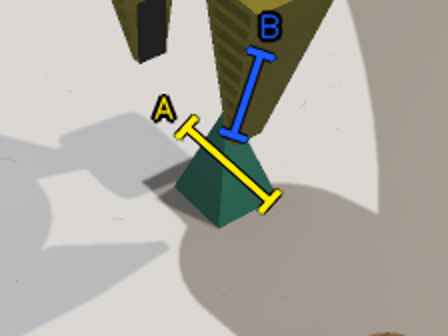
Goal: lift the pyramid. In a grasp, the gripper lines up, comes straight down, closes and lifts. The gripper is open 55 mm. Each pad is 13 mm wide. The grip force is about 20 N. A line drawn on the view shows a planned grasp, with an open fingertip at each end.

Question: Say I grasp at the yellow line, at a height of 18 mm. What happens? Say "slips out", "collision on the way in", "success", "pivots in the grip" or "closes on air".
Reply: success
